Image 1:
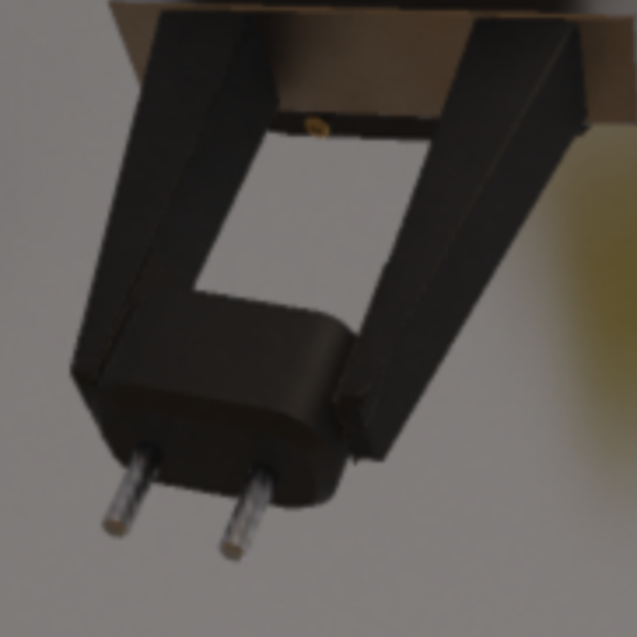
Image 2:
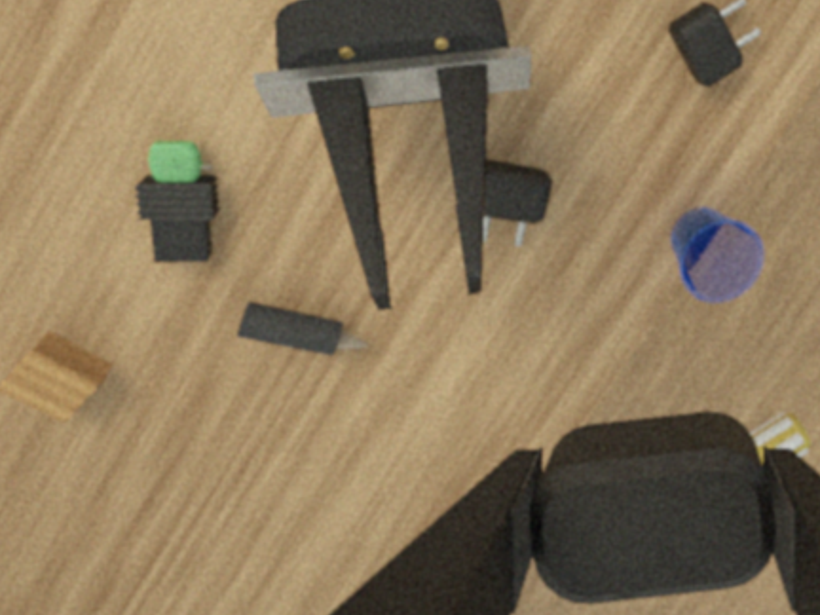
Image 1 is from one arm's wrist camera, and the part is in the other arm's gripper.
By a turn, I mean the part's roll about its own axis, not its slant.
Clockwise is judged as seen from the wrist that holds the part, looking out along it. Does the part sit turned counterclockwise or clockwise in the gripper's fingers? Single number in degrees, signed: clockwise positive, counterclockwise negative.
-6
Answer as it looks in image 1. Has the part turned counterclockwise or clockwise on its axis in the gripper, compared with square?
Clockwise
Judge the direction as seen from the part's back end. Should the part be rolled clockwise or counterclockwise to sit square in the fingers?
Clockwise
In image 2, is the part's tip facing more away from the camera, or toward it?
Away
